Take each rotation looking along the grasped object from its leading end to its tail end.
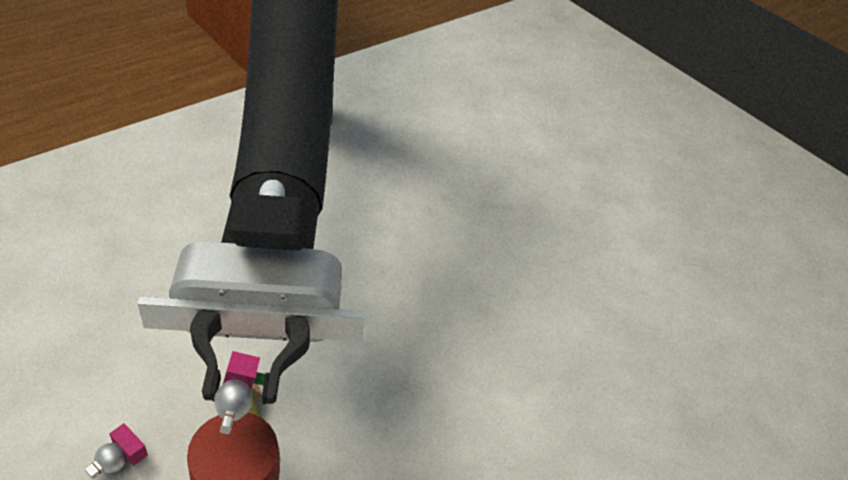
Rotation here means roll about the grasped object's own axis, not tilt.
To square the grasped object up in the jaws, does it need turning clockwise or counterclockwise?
counterclockwise
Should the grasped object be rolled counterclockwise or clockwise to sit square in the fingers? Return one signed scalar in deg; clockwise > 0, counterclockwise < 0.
-13
